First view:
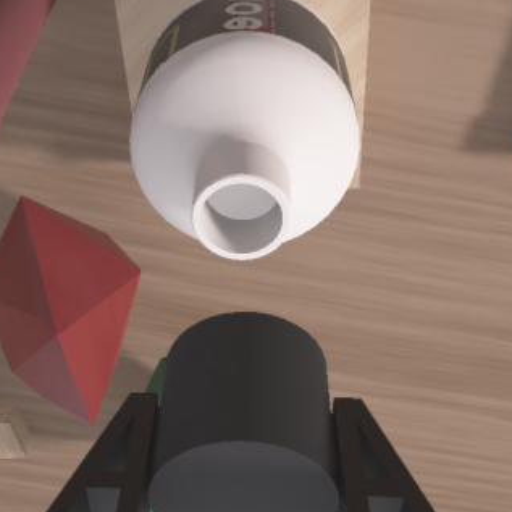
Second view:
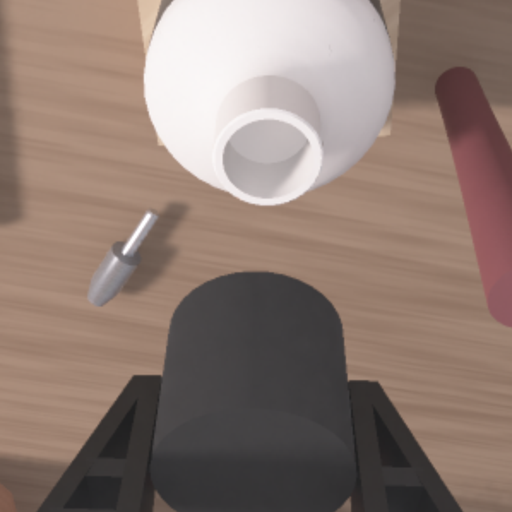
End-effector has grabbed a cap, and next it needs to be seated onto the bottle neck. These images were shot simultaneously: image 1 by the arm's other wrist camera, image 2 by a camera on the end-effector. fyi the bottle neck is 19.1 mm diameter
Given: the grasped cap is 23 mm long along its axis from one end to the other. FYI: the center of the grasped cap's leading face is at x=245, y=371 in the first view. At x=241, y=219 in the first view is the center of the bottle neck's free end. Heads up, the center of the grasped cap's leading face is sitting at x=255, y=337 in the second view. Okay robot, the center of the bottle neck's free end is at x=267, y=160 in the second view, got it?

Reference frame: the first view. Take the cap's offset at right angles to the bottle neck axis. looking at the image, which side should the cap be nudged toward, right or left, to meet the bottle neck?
left
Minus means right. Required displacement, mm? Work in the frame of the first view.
1.4 mm
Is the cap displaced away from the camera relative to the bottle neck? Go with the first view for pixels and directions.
No
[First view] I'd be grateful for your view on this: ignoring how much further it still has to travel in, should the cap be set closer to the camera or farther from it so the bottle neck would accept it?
farther
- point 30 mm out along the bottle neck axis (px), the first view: x=237, y=325
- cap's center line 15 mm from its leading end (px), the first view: x=243, y=452
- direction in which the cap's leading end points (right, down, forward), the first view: [0.05, -0.67, 0.74]
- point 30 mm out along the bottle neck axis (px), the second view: x=267, y=270
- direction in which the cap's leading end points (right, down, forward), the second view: [0.05, -0.67, 0.74]
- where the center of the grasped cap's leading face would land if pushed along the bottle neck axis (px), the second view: x=259, y=169
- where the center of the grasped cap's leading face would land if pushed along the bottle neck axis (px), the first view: x=249, y=211
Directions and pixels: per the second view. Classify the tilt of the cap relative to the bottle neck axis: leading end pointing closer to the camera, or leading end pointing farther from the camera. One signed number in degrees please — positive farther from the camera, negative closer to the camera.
0
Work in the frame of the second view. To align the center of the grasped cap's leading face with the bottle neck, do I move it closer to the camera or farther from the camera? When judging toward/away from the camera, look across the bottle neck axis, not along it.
closer
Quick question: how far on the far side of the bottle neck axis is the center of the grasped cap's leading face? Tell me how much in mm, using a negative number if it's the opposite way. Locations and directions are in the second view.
1.8
